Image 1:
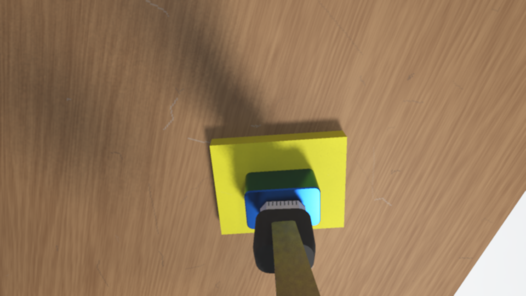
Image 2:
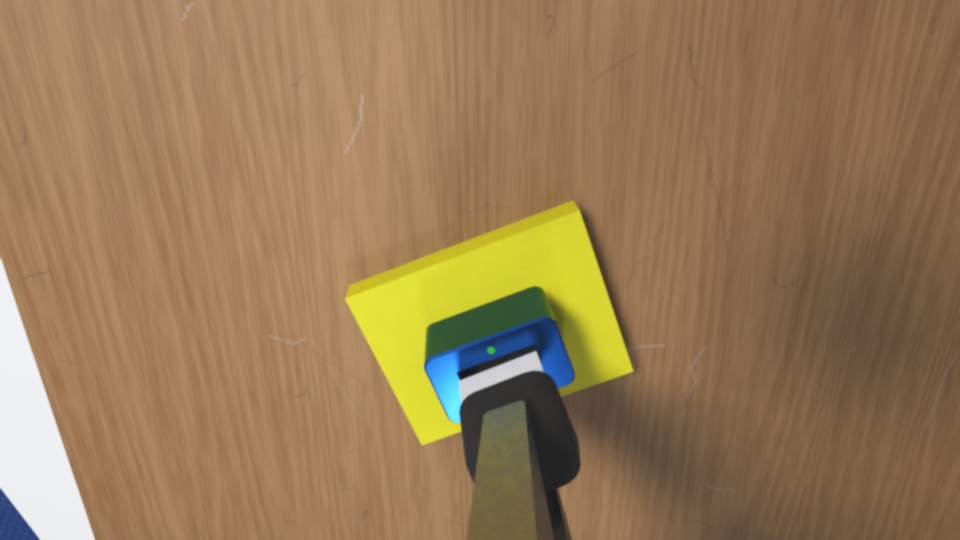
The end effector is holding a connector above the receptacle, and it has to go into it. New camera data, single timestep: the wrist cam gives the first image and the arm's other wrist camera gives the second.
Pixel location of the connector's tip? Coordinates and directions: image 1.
[282, 209]
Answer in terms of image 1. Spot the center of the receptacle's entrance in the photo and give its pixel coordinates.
[282, 208]
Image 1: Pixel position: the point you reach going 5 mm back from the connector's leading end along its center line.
[283, 215]
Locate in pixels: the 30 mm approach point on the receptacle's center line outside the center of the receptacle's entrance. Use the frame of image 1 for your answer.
[287, 251]
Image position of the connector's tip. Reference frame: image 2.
[503, 379]
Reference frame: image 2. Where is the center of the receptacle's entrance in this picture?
[501, 372]
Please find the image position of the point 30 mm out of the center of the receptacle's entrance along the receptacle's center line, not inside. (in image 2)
[512, 447]
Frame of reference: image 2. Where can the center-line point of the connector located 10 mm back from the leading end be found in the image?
[509, 402]
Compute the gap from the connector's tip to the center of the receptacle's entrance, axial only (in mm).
1.7
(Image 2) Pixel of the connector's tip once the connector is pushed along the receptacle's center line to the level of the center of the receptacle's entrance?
[502, 375]
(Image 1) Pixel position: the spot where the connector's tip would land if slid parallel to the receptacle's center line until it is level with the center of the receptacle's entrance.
[282, 207]
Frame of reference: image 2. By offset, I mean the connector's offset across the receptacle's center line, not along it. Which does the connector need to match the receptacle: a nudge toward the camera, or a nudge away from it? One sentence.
It needs a nudge toward the camera.
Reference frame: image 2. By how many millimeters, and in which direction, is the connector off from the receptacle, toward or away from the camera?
0.9 mm away from the camera
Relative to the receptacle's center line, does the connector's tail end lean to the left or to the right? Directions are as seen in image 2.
Right
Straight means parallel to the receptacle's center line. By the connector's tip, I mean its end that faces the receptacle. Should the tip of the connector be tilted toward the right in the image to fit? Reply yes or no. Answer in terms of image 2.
yes
